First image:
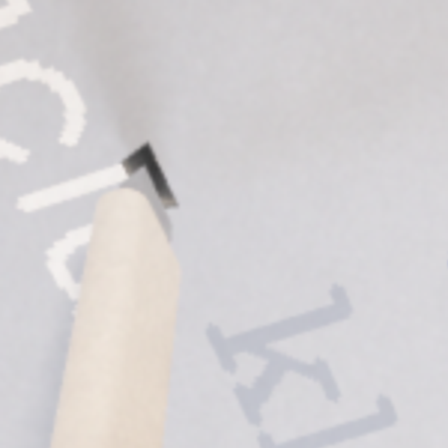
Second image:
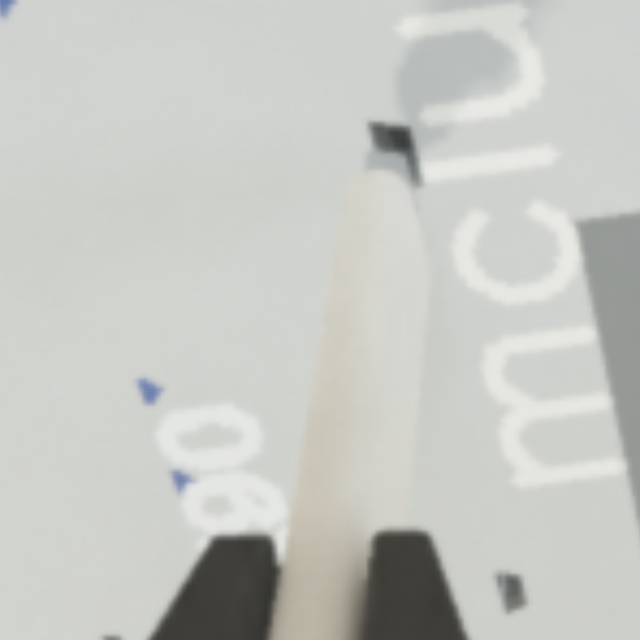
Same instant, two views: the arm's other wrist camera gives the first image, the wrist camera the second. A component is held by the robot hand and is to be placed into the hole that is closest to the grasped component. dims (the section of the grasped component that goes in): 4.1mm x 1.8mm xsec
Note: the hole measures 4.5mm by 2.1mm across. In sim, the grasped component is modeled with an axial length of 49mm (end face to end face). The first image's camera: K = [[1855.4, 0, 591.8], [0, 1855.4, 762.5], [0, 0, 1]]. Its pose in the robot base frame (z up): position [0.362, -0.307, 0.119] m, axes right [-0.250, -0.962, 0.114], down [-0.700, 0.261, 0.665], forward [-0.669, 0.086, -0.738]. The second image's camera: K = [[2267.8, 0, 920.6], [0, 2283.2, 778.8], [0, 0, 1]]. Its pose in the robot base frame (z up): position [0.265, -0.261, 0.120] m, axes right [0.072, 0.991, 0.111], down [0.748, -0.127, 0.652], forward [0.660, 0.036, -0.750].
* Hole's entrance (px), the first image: (148, 180)
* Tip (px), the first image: (145, 199)
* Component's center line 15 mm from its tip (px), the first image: (127, 321)
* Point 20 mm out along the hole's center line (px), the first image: (125, 341)
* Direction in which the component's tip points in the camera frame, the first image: [-0.11, -0.67, 0.73]
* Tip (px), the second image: (394, 182)
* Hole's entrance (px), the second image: (397, 158)
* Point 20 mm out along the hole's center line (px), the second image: (370, 357)
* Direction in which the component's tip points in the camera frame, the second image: [-0.12, -0.65, 0.75]
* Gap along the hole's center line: 2.7 mm
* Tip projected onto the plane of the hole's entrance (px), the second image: (397, 158)
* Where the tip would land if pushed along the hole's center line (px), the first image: (147, 180)
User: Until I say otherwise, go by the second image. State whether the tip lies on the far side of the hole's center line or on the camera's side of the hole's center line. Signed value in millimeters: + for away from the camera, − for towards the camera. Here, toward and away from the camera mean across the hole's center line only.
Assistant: 0.0
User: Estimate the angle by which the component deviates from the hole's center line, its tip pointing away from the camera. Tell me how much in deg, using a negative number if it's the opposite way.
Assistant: 0
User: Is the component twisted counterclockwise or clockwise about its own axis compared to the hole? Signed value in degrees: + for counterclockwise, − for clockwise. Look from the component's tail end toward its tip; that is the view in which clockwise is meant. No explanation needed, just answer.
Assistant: 0
